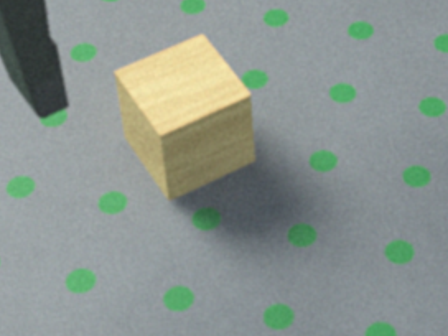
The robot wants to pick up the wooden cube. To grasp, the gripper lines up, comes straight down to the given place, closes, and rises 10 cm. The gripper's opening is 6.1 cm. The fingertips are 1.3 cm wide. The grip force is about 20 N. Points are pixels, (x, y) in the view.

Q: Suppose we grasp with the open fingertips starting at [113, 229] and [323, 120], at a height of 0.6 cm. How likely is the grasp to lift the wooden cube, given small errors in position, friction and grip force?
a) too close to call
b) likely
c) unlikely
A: a
